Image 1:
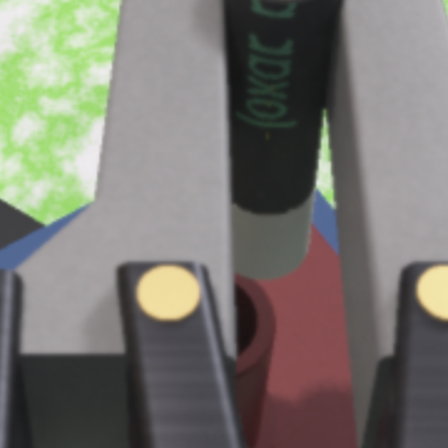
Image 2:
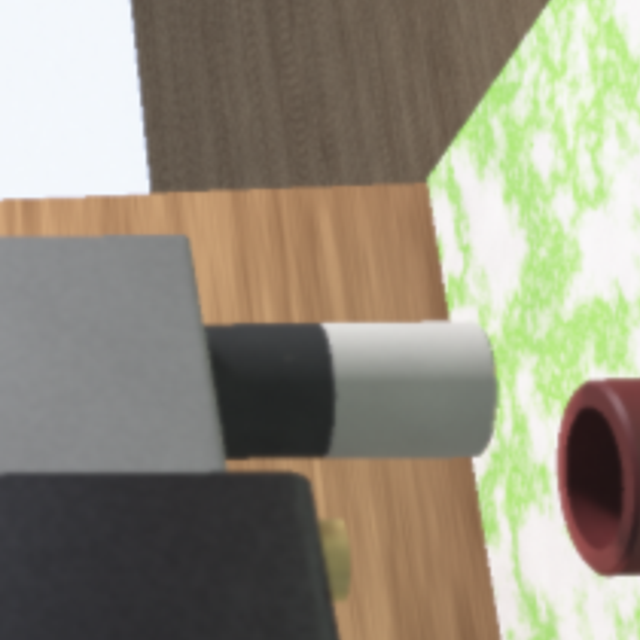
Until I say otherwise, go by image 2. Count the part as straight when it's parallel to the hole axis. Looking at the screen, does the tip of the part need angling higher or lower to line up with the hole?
Higher
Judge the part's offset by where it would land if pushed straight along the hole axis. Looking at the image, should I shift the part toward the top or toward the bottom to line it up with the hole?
Shift it toward the bottom of the image.
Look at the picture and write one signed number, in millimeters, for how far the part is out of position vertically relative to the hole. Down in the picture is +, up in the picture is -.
-7.2 mm
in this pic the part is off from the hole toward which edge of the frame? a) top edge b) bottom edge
a
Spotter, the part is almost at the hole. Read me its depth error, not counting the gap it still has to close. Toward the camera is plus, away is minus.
+1.2 mm
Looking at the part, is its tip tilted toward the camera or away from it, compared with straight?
toward
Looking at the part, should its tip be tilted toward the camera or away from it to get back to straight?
away
